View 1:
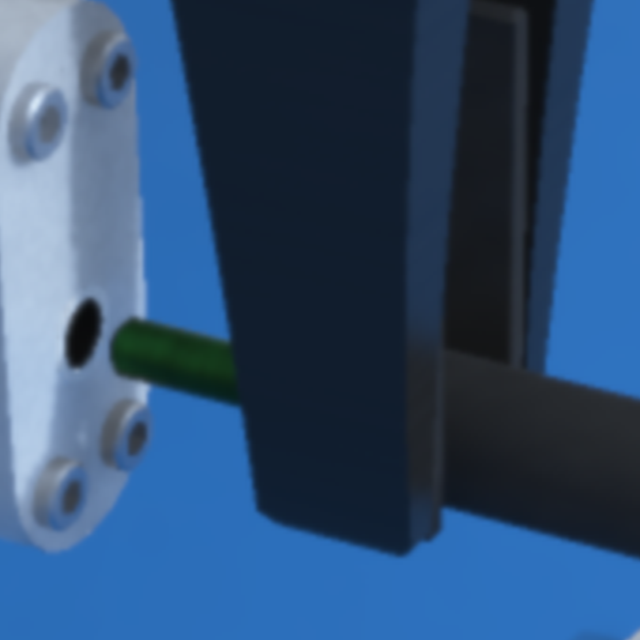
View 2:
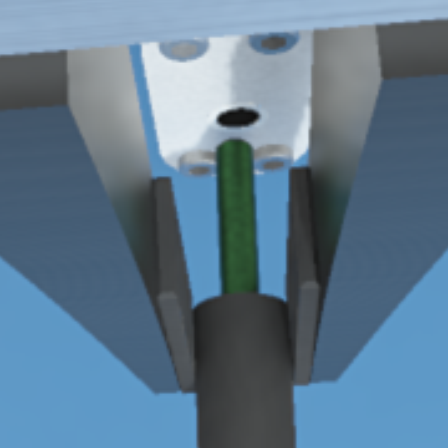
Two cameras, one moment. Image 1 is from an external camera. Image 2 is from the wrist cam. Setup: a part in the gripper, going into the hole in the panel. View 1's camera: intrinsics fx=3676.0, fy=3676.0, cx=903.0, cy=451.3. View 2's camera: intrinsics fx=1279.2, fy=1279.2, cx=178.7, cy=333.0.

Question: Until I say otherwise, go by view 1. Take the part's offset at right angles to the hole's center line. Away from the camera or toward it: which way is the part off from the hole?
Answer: toward
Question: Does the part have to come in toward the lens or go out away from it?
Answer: out
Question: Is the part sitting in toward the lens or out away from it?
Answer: in
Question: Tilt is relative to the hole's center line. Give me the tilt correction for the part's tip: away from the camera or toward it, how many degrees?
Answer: Toward the camera, 1.8°
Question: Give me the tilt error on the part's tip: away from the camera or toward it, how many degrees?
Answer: Away from the camera, 1.8°
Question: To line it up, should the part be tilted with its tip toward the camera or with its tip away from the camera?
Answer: Tilt it 1.8° with its tip toward the camera.
